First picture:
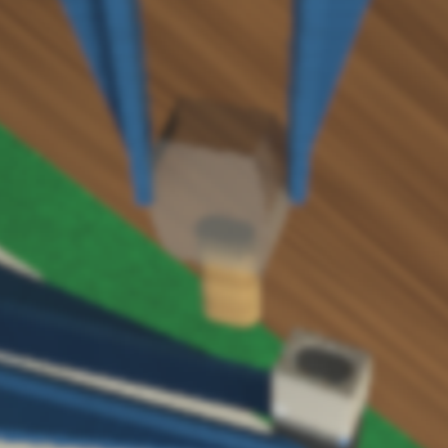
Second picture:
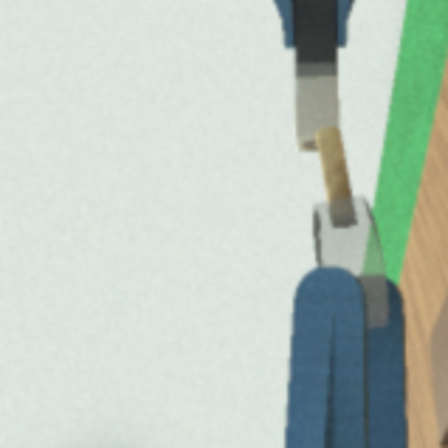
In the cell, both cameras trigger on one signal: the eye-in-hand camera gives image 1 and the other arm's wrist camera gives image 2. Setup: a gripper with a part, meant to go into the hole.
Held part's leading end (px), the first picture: (232, 311)
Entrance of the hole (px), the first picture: (322, 362)
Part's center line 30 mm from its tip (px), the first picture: (220, 174)
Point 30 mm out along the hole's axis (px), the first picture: (331, 257)
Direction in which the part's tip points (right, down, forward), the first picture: [0.04, 0.58, 0.81]
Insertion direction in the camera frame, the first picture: [0.00, 0.44, 0.90]
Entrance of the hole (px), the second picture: (317, 145)
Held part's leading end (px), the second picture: (328, 134)
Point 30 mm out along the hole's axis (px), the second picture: (320, 280)
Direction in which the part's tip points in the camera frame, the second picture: [-0.16, -0.94, 0.31]
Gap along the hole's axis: 2 mm
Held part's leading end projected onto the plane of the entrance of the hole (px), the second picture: (328, 125)
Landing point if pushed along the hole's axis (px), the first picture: (233, 317)
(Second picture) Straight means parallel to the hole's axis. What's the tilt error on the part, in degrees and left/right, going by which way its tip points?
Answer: 8° left
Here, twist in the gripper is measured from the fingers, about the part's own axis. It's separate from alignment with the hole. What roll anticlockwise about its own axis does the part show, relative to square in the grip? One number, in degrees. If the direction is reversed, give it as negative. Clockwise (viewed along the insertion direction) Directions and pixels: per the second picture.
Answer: -20
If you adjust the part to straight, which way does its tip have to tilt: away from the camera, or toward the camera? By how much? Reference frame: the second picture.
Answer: Toward the camera, 6 degrees
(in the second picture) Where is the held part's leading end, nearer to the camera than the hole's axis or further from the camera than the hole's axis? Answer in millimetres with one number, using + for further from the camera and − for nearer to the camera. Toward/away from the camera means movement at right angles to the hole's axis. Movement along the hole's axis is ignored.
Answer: -16
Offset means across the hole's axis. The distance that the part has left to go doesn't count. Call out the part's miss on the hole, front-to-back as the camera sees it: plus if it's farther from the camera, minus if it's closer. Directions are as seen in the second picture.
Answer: -16 mm
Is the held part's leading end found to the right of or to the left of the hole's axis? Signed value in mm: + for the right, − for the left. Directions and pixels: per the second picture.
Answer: 2
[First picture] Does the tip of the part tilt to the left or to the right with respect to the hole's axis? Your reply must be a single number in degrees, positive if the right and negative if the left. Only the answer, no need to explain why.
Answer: 3
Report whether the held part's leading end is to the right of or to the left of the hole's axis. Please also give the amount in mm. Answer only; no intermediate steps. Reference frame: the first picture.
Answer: Left, 15 mm
